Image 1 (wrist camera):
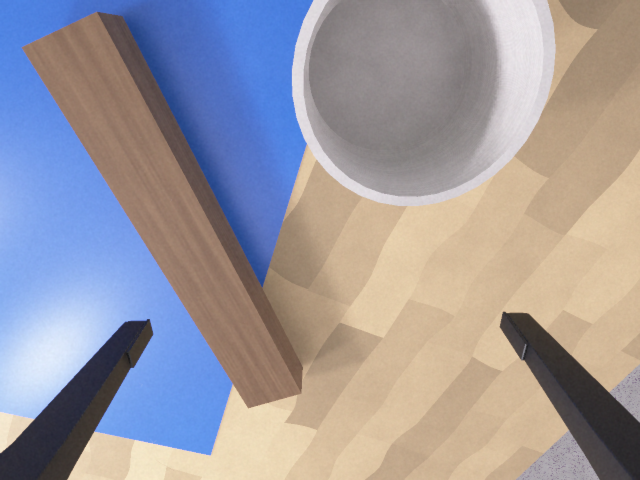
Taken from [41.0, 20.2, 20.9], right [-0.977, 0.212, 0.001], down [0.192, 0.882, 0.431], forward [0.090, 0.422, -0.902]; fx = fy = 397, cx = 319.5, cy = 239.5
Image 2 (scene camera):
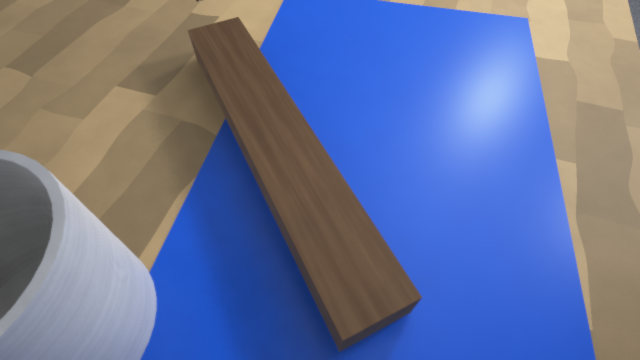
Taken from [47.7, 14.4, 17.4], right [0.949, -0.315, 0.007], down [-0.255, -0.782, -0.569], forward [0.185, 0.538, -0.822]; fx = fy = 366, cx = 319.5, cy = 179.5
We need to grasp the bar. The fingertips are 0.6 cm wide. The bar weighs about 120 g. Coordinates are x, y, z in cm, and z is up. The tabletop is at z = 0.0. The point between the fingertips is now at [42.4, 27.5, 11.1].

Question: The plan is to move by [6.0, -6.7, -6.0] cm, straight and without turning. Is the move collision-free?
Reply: No

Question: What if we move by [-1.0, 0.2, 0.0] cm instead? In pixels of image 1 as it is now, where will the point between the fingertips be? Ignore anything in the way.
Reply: [360, 323]

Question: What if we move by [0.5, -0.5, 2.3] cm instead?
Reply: [302, 367]

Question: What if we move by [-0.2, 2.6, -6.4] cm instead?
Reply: [338, 283]

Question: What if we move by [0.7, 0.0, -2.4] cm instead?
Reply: [304, 284]

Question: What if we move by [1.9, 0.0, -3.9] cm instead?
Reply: [276, 270]

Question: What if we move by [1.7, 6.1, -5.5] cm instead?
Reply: [316, 358]

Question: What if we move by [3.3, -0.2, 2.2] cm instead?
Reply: [201, 392]
